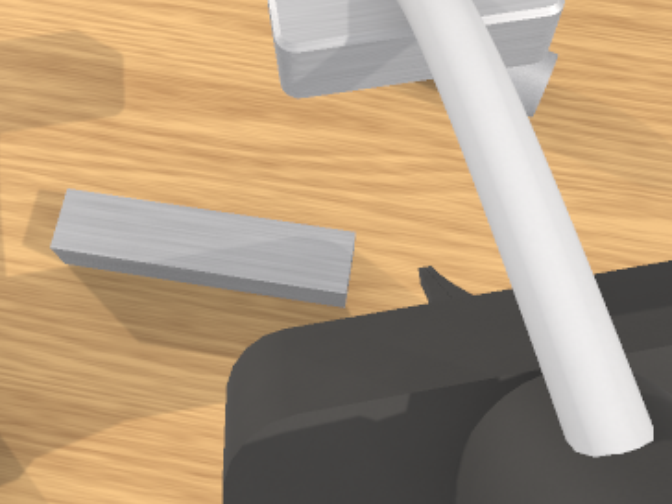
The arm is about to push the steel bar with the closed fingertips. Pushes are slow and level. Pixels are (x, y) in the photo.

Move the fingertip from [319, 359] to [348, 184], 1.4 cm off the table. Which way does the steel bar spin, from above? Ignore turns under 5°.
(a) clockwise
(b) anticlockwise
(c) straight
b
